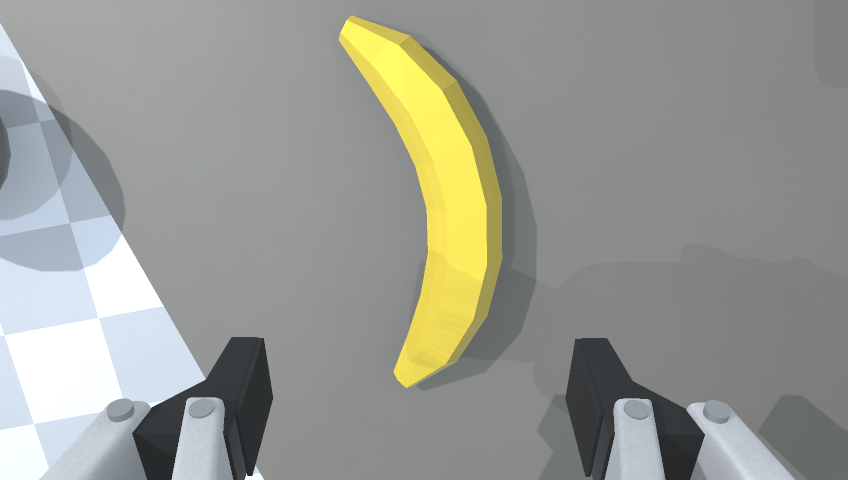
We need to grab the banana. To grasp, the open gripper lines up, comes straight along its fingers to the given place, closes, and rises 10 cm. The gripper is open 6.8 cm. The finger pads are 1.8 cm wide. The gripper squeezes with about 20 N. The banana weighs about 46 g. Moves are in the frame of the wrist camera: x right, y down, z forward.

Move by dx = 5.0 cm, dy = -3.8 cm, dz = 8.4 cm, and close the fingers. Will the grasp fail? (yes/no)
yes

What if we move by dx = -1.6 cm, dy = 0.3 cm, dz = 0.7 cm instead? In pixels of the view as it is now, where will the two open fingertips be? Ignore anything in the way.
(209, 374) and (497, 375)

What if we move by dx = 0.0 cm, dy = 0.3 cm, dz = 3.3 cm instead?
(297, 356) and (543, 357)

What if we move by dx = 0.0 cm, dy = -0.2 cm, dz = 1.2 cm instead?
(280, 349) and (558, 350)
